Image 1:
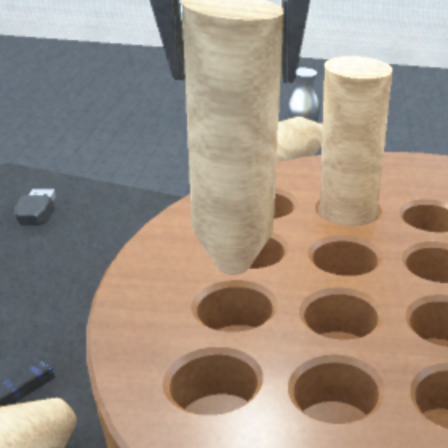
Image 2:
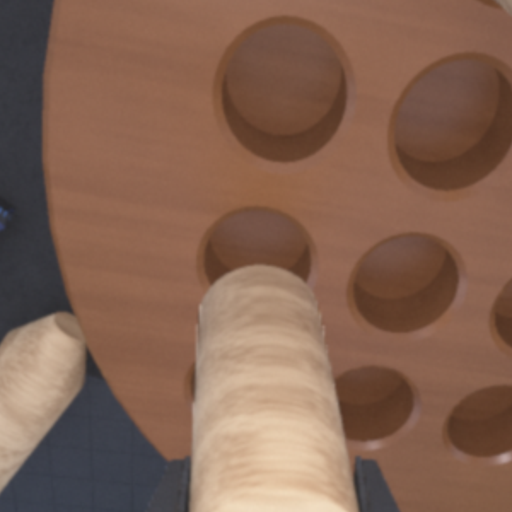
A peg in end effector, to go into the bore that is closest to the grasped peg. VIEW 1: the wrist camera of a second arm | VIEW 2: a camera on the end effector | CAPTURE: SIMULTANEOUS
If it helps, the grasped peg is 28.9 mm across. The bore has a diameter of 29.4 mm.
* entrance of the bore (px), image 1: (234, 304)
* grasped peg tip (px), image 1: (233, 266)
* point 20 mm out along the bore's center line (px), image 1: (232, 261)
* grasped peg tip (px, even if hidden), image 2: (256, 287)
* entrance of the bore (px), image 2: (257, 267)
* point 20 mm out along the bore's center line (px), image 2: (256, 304)
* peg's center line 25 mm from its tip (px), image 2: (260, 340)
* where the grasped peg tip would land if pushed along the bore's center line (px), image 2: (257, 257)
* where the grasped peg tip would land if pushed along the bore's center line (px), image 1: (235, 300)

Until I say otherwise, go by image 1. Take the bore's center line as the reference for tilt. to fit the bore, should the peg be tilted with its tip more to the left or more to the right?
right

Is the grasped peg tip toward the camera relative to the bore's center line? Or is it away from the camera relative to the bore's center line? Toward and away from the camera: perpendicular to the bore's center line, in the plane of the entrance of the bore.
away

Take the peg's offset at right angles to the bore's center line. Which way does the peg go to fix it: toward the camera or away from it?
Toward the camera, 2.7 mm.
